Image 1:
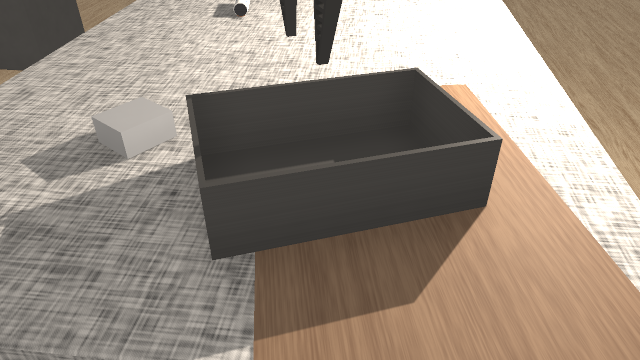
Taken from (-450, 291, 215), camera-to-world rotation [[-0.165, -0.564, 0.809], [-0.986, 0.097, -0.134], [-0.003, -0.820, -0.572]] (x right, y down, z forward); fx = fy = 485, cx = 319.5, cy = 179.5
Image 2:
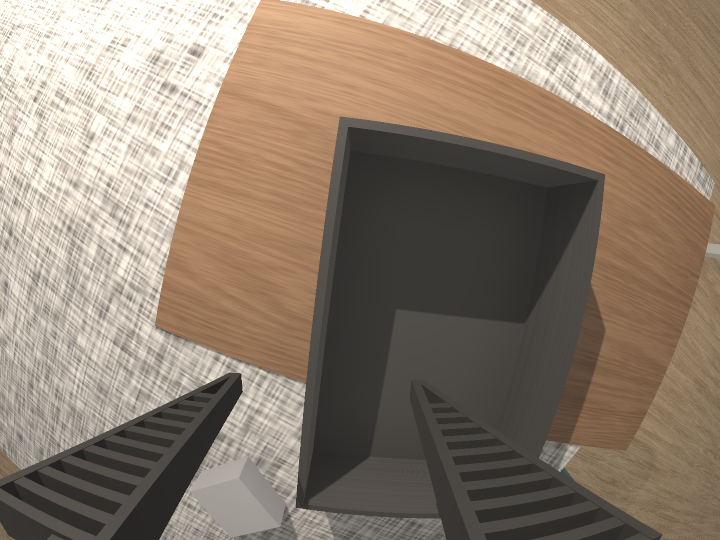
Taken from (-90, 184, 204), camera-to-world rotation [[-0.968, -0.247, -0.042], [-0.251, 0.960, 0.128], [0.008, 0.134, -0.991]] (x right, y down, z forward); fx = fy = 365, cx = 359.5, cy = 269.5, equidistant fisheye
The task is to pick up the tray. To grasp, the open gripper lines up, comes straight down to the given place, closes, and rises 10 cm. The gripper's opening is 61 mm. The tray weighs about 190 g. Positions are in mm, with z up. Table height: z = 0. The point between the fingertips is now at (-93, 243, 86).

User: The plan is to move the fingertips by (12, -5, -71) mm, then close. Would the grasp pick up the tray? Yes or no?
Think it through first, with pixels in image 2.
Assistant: Open fingertips: (260, 313) and (372, 317)
Their height above the table: 16 mm
Way in: clear.
The fingers overlap it by 40 mm from their tips.
Width at the pads: 5 mm
Once gripped, the pads press on it head-on.
Weight: about 190 g
Center of mass: (436, 337), 62 mm horizontally from the middle of where it's gripped
The pads can hold that.
Answer: Yes
